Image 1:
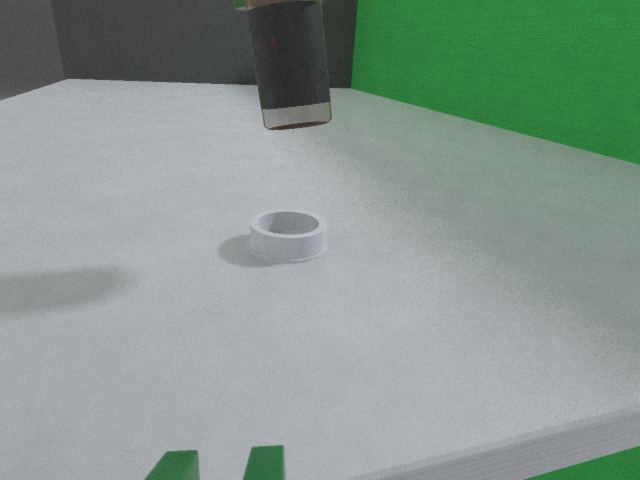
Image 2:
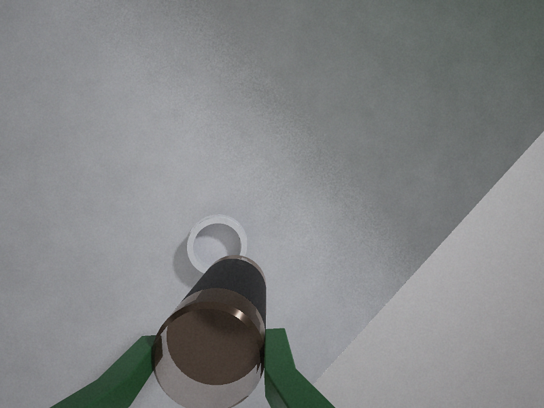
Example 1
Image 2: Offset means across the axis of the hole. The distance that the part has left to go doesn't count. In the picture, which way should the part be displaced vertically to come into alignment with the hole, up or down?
Up

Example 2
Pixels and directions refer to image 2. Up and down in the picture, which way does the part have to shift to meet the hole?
Up

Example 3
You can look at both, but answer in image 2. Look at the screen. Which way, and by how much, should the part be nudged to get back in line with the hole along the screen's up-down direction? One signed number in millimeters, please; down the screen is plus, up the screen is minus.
-14.1 mm

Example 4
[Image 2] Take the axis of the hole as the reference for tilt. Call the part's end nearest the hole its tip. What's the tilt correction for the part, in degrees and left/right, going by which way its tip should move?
10° left

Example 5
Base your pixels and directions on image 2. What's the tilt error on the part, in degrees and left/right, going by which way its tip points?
10° right

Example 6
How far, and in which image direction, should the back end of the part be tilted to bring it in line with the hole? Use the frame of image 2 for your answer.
10° to the right

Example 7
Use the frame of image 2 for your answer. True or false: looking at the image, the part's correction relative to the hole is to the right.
False
